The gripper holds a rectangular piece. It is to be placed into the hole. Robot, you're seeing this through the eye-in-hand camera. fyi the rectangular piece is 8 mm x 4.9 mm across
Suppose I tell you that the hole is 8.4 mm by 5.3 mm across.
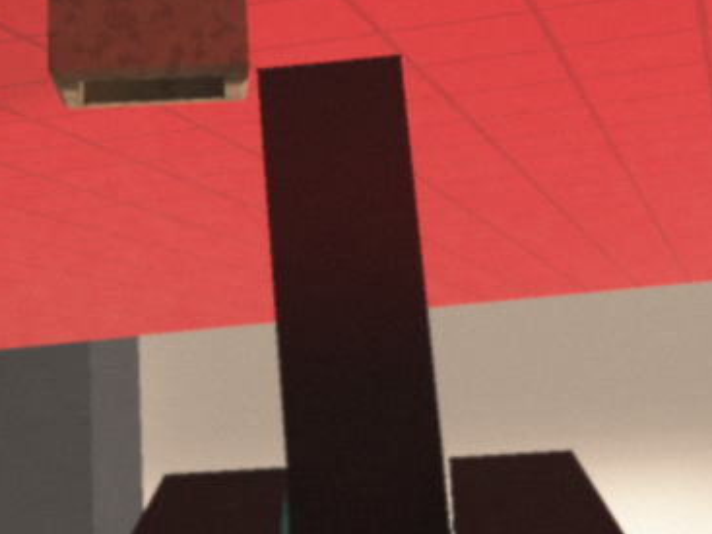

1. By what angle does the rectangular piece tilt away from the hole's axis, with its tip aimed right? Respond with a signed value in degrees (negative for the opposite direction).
-1

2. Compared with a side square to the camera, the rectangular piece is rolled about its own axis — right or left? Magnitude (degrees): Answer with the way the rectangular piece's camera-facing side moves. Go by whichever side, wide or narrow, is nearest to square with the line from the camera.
2 deg left

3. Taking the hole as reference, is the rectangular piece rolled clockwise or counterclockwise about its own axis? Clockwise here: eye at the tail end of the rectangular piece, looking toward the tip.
counterclockwise

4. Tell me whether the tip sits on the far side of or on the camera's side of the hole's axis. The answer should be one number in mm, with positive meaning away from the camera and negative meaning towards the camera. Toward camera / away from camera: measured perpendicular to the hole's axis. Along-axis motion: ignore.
-3.1
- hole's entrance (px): (152, 90)
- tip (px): (331, 72)
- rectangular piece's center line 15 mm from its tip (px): (355, 342)
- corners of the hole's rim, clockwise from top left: (75, 82), (225, 75), (225, 97), (83, 104)
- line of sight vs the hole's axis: 76 deg
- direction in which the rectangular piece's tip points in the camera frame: [-0.09, -0.95, 0.29]
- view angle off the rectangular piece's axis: 75 deg

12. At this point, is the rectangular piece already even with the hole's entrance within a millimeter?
yes
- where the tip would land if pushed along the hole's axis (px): (330, 67)
